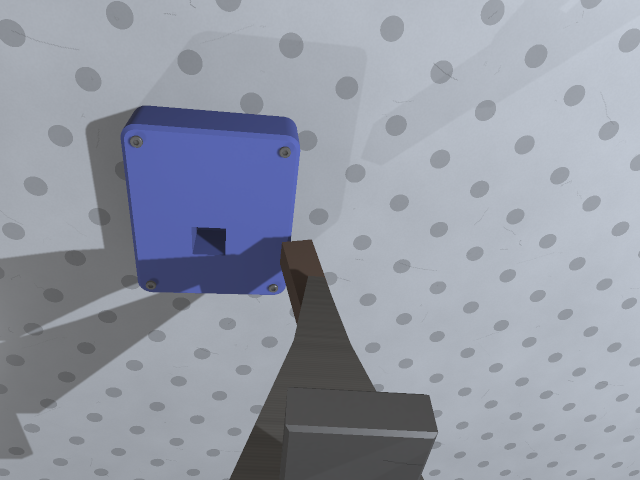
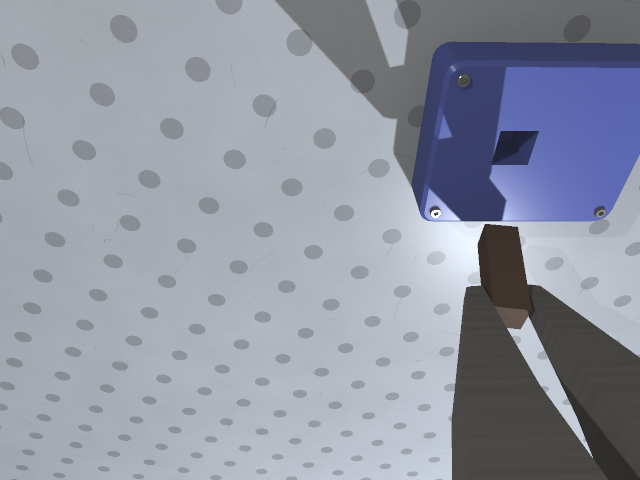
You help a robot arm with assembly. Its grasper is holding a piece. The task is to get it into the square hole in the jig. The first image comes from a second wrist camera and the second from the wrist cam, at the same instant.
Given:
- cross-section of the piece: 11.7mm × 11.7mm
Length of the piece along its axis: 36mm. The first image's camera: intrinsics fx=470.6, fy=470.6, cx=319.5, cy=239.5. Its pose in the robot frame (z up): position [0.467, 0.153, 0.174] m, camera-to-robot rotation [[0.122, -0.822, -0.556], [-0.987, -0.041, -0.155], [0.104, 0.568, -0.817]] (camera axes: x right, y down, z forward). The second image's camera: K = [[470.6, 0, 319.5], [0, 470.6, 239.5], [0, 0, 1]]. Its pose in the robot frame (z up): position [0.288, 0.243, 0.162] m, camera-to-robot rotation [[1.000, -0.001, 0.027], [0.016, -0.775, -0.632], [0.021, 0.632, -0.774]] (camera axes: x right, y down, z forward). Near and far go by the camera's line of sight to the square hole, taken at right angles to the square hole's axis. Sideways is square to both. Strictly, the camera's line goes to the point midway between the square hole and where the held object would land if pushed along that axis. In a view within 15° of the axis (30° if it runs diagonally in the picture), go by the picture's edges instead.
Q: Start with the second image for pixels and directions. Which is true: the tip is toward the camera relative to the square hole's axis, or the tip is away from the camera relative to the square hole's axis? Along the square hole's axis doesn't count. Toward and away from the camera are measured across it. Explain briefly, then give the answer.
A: The second image: tip at [497, 235], square hole at [514, 148]
The first image: tip at [295, 251], square hole at [208, 241]
Let g be the gap along the axis, d the offset away from the second image's camera, and s the offset to the right in the second image
s ≈ -19.7 mm
In the second image it looks 23.6 mm out along the axis: 0.59 g + 0.8 d + 0.08 s = 23.6
In the first image it looks -1.1 mm out along the axis: 0.58 g - 0.58 d - 0.58 s = -1.1
Solving: g = 5.7 mm, d = 27.3 mm
=> Away
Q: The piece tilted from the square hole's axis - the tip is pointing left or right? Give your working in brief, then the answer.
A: Tip at [497, 235]
30 mm back along its center line: [505, 302]
If it were straight, that would be at [525, 293]
The difference has a component of 23.0 px left
At about 3.17 px/mm, that's 23.0 / 3.17 = 7.3 mm
Its back end leans asin(7.3 / 30) = 14° that way, so its tip points right
=> Right
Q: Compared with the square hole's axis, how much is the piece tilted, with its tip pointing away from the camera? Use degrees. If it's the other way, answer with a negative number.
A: -2
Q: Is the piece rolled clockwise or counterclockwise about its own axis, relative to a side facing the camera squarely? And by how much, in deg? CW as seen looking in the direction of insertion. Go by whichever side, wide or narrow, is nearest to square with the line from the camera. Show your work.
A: Across its tip, its midline runs from [481, 234] to [513, 237]
Square to the camera, that would run from [480, 237] to [513, 233]
So it's rolled about 19° clockwise
=> Clockwise, 19°
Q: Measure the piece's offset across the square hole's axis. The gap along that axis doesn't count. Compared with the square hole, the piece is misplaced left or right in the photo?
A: Left
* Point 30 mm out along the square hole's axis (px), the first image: [201, 292]
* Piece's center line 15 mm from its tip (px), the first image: [304, 280]
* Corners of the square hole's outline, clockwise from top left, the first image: [191, 226], [225, 228], [225, 255], [192, 254]
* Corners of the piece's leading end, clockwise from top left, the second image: [484, 223], [518, 226], [508, 247], [477, 244]
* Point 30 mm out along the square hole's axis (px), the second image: [549, 198]
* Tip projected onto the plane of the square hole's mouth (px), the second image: [492, 226]
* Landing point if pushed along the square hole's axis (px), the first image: [294, 243]
